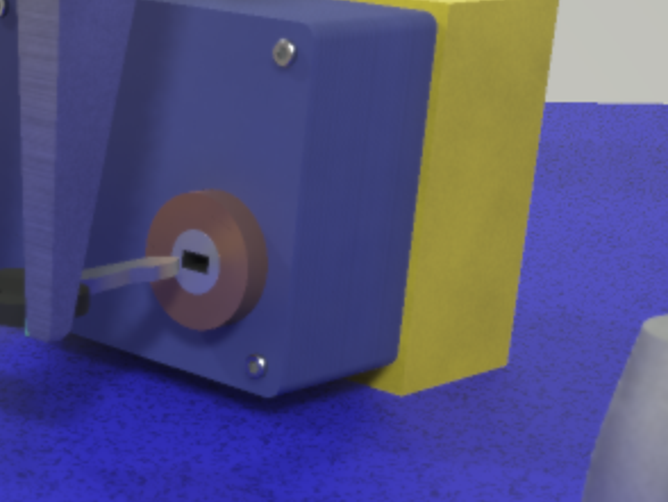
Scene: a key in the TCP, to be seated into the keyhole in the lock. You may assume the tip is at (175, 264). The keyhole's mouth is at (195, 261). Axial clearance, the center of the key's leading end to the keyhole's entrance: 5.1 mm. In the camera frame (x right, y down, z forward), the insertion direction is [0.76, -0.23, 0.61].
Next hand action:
It's lined up and straight, so slide it straight in.

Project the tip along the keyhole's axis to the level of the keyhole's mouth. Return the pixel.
(194, 260)

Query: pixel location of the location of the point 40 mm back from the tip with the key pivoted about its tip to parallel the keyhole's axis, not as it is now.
(15, 296)
